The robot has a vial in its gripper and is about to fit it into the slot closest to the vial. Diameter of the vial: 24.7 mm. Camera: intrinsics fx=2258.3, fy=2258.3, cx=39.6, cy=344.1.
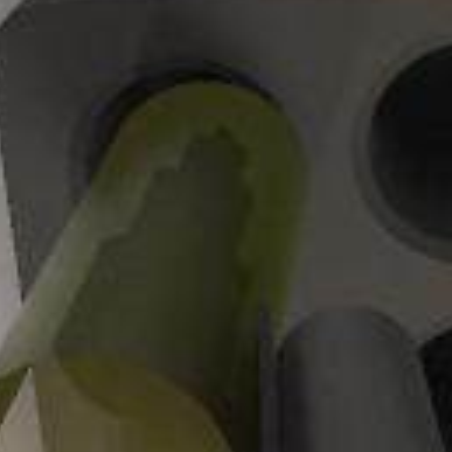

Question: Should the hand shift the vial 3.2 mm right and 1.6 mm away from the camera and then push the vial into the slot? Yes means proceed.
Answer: No. That move goes the wrong way. Shift the vial 3.2 mm left and 1.6 mm away from the camera. Then slide it straight in.
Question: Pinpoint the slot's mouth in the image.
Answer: [183, 173]
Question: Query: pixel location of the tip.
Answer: [208, 179]
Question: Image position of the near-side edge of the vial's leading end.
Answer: [241, 96]
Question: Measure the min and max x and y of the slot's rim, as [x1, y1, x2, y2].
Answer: [82, 72, 285, 270]
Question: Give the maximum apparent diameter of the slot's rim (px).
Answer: 205
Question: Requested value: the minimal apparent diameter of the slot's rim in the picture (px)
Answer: 195
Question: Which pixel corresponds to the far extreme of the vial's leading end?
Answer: [176, 260]
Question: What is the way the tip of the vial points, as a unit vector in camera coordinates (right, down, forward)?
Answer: [0.16, -0.33, 0.93]
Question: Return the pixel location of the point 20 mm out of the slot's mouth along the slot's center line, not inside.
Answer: [163, 220]
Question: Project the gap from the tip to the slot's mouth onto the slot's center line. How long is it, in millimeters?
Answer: 4.0 mm
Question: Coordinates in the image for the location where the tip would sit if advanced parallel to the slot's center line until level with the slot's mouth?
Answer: [212, 170]
